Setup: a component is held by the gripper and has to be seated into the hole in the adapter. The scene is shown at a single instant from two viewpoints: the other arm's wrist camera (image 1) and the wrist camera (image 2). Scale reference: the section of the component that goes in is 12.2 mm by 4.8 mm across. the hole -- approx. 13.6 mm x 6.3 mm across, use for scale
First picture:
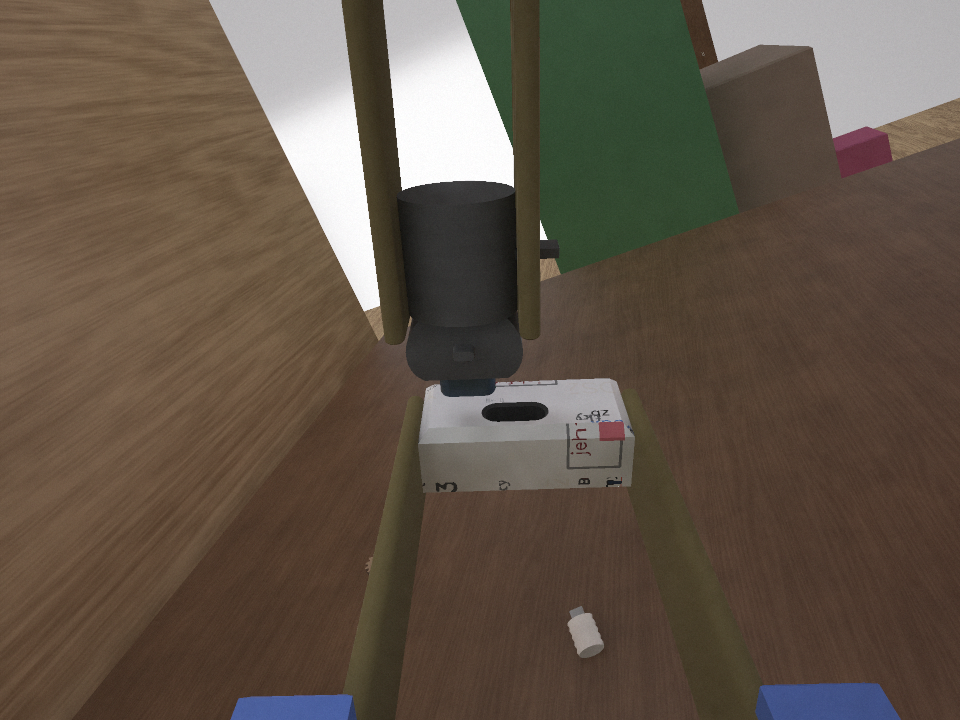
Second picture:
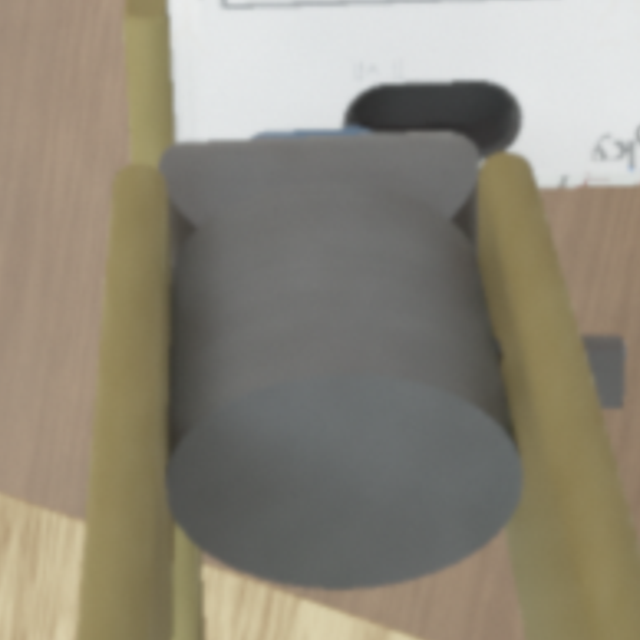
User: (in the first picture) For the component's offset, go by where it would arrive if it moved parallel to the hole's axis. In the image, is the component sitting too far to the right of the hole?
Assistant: No
